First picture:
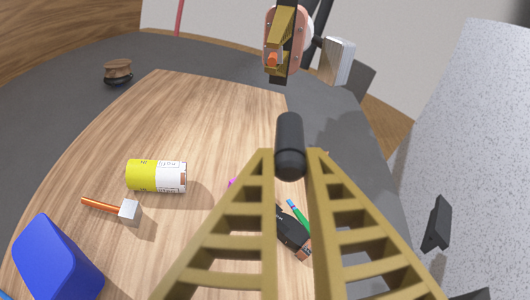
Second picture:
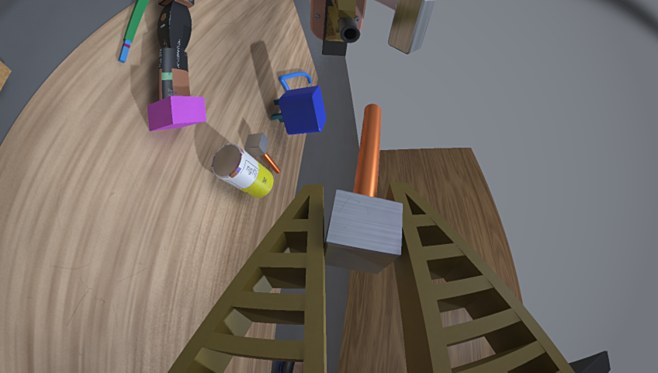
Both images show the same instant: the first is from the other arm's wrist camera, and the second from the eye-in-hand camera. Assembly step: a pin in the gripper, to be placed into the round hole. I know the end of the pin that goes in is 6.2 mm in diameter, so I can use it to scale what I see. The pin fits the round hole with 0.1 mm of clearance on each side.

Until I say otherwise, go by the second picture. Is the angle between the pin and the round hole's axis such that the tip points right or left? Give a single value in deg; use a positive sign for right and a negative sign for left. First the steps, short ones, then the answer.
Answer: Tip at [372, 110]
50 mm back along its center line: [358, 241]
If it were straight, that would be at [402, 242]
The difference has a component of 41.9 px left
At about 4.23 px/mm, that's 41.9 / 4.23 = 9.9 mm
Its rear end leans asin(9.9 / 50) = 11° that way, so its tip points right
Answer: +11
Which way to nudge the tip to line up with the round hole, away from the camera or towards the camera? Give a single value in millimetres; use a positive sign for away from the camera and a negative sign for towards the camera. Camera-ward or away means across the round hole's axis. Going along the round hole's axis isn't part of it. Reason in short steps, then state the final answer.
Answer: The second picture: tip at [372, 110], round hole at [350, 34]
The first picture: tip at [271, 62], round hole at [289, 121]
Let g be the gap along the axis, d the offset away from the second picture's camera, and s the offset to the right in the second picture
s ≈ -0.4 mm
In the second picture it looks 28.6 mm out along the axis: 0.32 g + 0.95 d = 28.6
In the first picture it looks 37.5 mm out along the axis: 0.61 g + 0.37 d + 0.7 s = 37.5
Solving: g = 54.9 mm, d = 11.6 mm
Answer: -11.6
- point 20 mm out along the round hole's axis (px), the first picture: [289, 96]
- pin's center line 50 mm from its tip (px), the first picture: [273, 54]
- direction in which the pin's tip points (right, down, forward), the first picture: [-0.07, 0.57, -0.82]
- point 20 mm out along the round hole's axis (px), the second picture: [354, 47]
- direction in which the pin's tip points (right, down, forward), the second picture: [0.18, -0.81, 0.56]
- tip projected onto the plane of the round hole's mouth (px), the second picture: [355, 52]
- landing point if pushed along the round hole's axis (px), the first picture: [262, 111]
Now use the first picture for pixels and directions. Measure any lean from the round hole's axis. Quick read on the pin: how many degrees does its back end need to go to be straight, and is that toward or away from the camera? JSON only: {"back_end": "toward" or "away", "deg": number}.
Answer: {"back_end": "toward", "deg": 12}
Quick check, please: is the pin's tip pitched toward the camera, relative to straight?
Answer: Yes
